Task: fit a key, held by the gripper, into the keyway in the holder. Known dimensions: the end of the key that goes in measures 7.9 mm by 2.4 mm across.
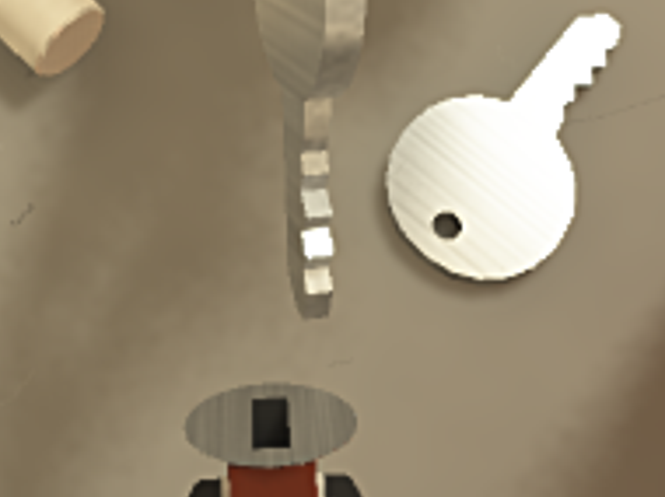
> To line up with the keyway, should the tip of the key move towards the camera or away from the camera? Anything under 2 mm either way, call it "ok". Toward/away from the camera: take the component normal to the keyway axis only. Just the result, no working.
Towards
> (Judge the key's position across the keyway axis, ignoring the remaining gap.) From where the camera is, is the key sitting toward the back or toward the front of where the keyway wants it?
back
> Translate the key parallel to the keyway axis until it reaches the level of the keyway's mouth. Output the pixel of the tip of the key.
[313, 340]
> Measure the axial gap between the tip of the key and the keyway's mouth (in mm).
3 mm
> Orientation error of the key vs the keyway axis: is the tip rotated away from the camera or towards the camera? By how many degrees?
Away, 1°
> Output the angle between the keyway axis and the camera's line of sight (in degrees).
64°
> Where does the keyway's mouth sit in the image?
[270, 422]
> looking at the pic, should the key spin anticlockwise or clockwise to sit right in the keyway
clockwise
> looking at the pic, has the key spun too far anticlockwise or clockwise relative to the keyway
anticlockwise
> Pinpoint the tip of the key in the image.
[312, 313]
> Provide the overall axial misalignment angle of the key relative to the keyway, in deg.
1°
